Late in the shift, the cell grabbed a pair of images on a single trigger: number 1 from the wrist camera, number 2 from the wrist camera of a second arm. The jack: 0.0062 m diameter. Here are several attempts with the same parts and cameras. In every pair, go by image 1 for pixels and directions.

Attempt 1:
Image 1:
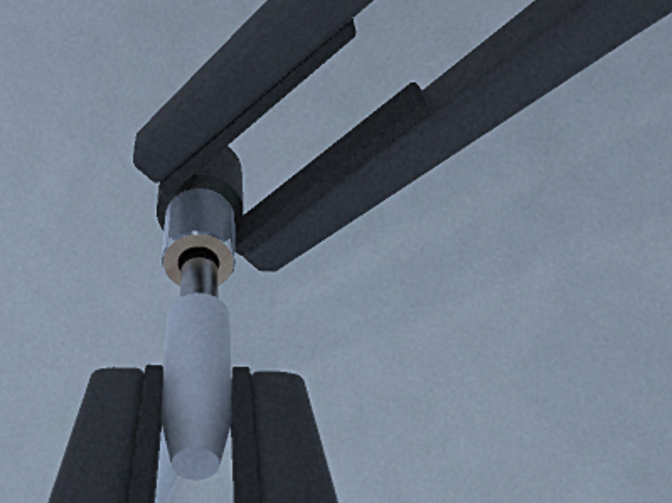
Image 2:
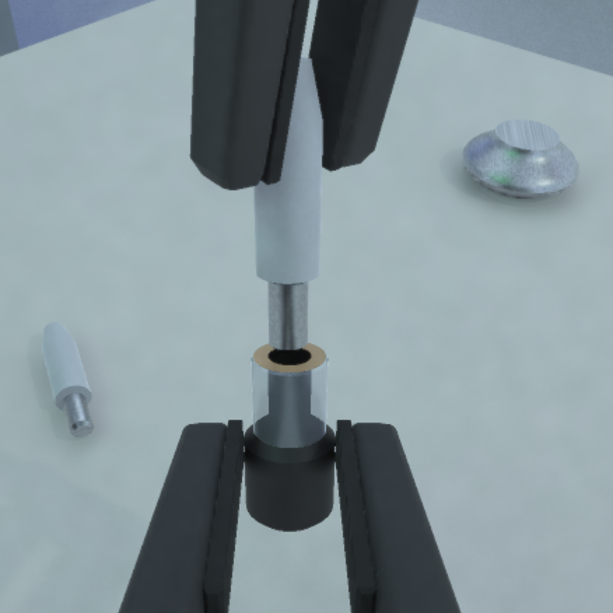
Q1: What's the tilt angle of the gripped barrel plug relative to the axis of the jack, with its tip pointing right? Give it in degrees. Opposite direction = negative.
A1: -0.2
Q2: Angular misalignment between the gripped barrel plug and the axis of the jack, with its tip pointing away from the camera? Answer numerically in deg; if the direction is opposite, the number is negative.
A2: 0.0
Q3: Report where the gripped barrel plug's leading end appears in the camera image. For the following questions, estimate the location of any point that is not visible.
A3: (199, 269)
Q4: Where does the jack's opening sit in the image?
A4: (198, 263)
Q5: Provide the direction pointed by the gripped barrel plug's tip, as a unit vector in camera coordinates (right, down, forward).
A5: [0.01, -0.64, 0.77]

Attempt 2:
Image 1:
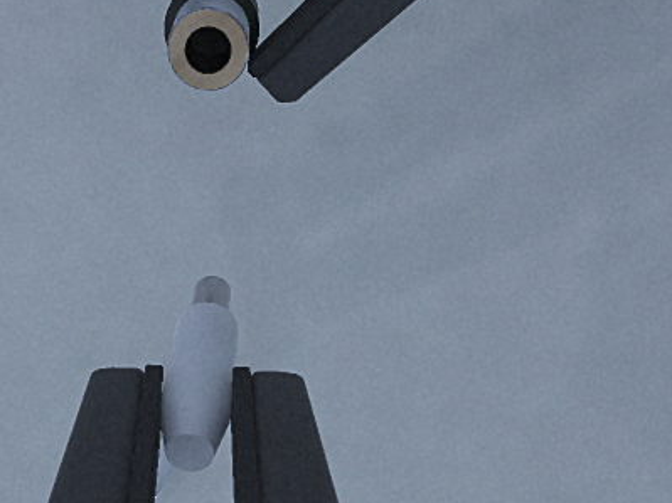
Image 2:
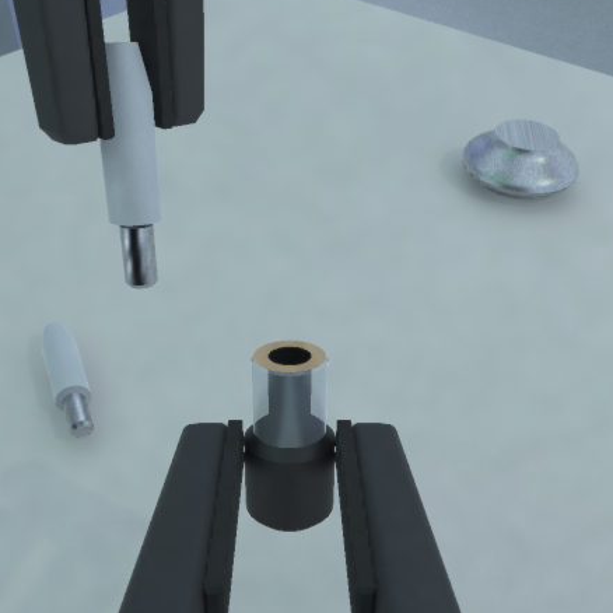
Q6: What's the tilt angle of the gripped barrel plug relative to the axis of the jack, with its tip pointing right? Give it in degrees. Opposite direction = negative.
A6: 2.0
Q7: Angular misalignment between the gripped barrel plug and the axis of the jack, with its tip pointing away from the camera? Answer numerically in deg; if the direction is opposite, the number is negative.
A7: -3.3
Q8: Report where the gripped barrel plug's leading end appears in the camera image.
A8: (213, 289)
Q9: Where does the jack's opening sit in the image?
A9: (208, 50)
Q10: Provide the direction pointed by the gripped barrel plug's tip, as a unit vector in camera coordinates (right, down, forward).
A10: [0.08, -0.52, 0.85]

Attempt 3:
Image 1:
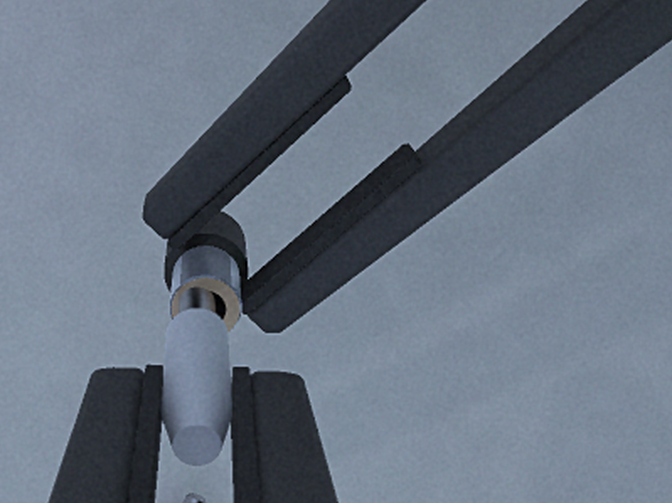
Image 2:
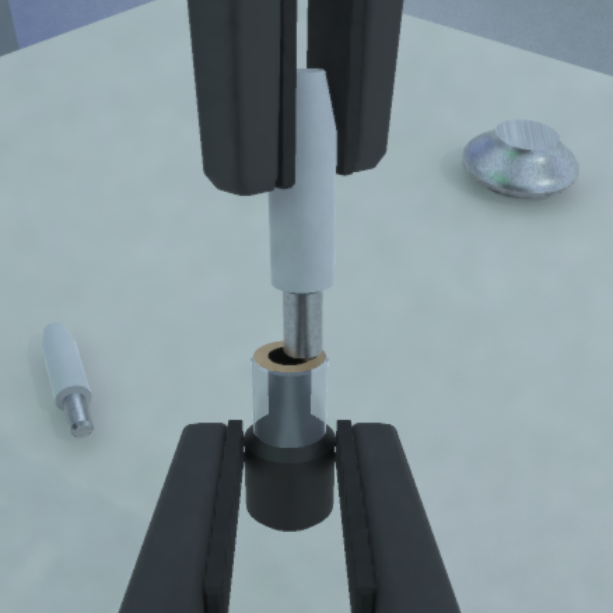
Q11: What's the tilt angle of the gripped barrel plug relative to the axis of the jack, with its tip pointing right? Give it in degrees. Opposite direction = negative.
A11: -0.8
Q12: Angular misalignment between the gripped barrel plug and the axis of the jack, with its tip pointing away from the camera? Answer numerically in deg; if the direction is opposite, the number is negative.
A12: -0.5
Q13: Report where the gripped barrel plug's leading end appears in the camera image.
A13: (197, 301)
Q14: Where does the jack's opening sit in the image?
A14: (205, 309)
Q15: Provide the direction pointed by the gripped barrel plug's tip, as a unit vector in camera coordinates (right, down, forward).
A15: [0.00, -0.45, 0.89]

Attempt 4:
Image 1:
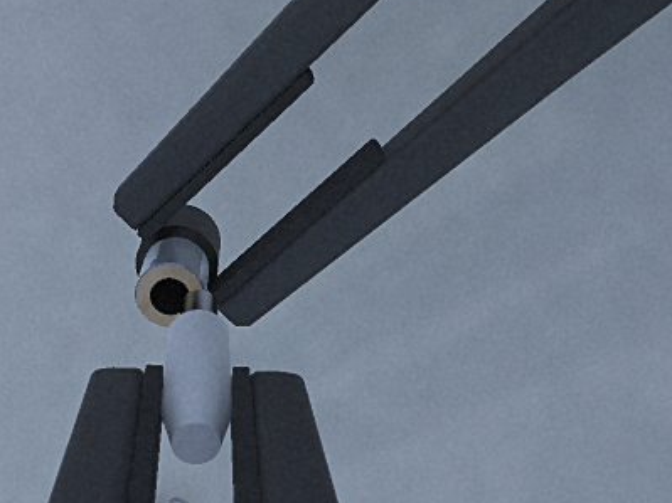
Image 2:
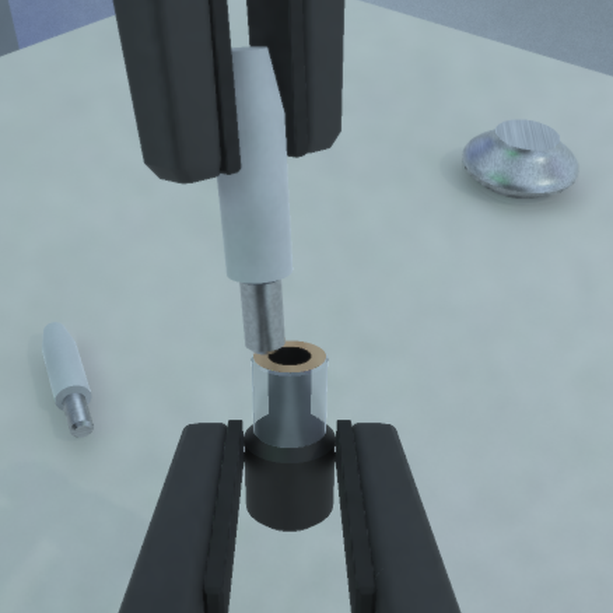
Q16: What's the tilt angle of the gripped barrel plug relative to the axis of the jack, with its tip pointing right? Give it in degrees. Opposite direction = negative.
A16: -2.8
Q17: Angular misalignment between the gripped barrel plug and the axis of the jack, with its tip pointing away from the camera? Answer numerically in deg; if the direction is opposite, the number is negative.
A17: -1.4
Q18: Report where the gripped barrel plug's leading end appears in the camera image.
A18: (199, 304)
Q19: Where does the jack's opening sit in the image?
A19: (169, 296)
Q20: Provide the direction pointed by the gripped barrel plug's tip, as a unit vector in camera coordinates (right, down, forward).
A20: [0.01, -0.43, 0.90]

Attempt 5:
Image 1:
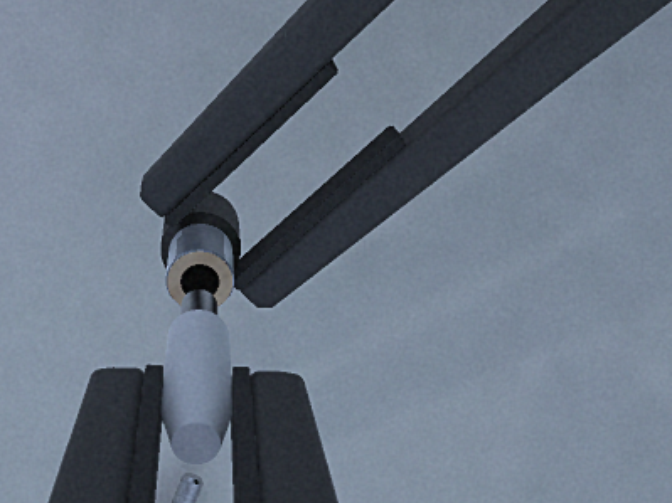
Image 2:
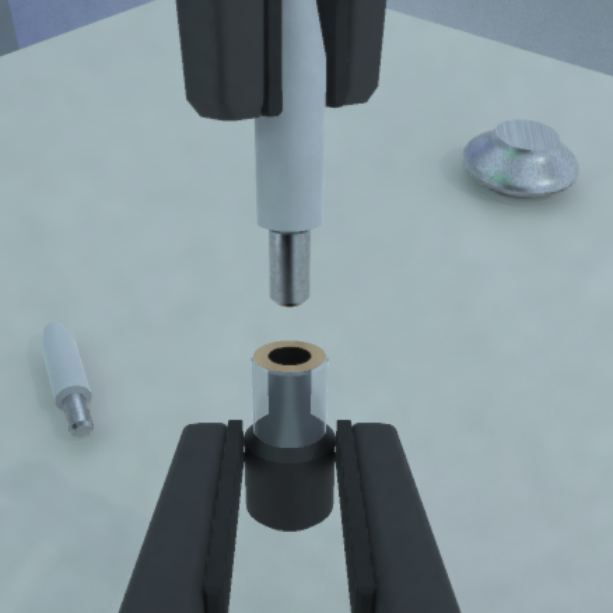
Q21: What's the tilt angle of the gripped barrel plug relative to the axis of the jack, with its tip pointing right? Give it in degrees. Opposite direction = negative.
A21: 0.0
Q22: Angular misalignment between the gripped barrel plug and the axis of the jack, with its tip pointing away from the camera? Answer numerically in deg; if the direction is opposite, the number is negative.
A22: 0.0
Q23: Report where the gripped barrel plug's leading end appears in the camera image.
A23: (199, 304)
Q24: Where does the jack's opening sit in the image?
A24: (200, 282)
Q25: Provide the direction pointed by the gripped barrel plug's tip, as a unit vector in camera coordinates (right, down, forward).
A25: [0.01, -0.43, 0.90]
